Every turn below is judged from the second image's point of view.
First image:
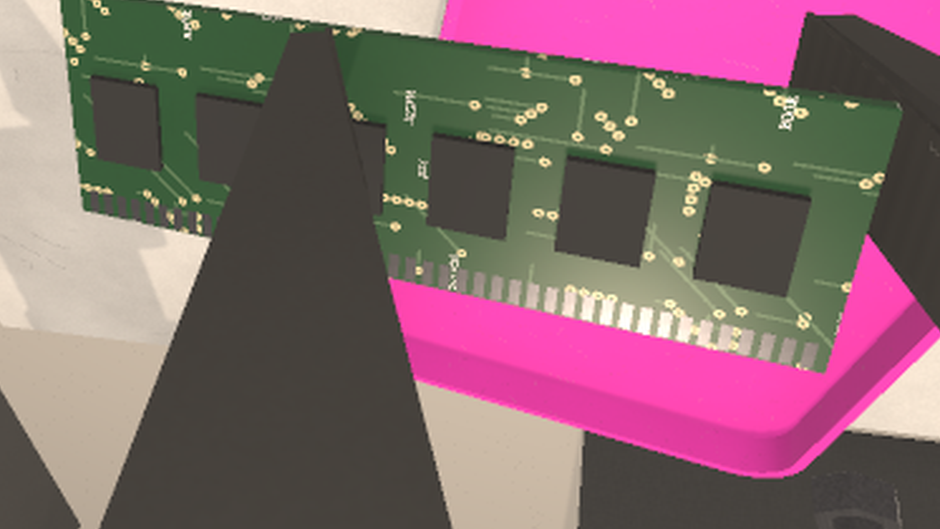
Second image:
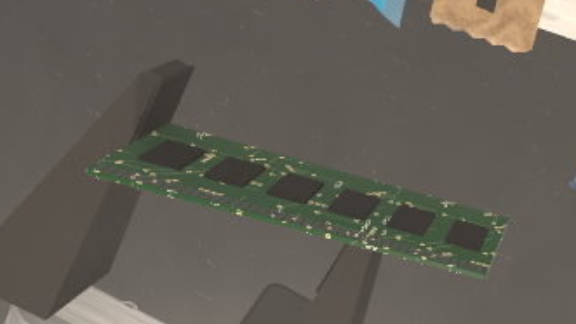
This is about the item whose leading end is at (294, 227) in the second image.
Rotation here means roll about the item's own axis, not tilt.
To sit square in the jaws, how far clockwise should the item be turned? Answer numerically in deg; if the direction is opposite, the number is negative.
21
